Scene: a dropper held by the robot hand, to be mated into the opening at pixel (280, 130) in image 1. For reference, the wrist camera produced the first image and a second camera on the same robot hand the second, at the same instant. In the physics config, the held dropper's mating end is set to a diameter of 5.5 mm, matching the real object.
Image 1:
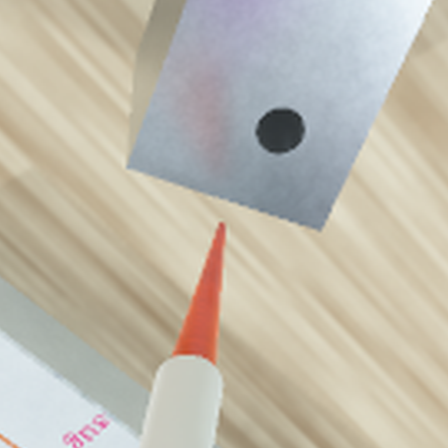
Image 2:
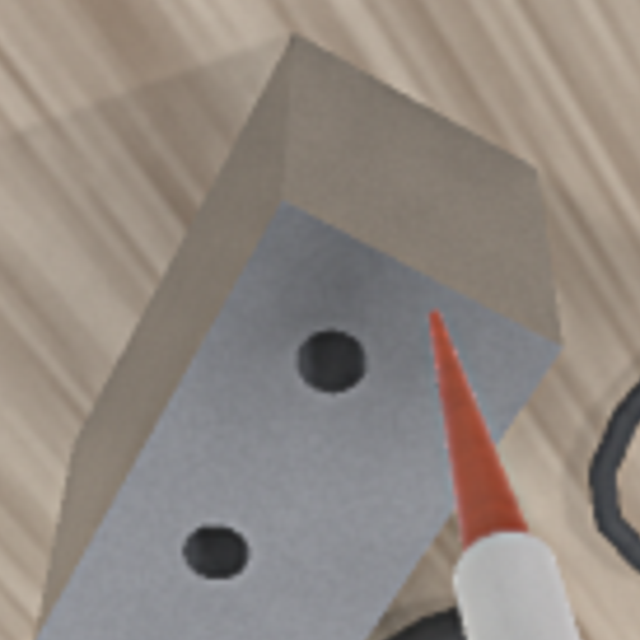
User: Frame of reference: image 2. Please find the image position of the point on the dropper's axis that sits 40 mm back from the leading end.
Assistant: [510, 593]
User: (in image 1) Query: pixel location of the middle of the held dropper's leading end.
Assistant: [222, 226]
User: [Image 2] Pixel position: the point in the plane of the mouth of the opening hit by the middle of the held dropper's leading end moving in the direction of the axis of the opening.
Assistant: [432, 276]
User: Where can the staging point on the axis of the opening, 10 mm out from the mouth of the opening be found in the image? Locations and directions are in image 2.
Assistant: [330, 418]
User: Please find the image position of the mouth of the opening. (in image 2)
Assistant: [331, 362]
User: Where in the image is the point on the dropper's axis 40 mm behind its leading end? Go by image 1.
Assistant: [186, 394]
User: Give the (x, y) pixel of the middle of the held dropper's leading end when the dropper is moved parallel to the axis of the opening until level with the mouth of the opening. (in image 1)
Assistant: [221, 200]
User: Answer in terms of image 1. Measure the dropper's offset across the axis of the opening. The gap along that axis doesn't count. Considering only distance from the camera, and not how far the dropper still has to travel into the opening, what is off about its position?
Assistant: It is too far from the camera
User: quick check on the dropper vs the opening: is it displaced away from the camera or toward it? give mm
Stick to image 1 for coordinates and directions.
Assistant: away from the camera, 8.9 mm
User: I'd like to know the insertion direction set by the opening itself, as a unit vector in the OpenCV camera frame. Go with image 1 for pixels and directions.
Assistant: [0.05, -0.64, 0.77]
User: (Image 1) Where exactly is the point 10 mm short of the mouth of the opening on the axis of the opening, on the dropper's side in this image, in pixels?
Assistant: [284, 164]
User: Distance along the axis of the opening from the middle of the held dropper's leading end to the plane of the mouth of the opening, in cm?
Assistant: 0.74 cm
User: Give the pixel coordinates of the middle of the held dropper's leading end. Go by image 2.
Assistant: [434, 316]
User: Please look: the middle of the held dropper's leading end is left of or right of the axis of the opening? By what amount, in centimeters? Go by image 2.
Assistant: right, 0.90 cm
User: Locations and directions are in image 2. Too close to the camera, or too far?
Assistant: Too close.
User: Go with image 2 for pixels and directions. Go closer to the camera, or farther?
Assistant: Farther.
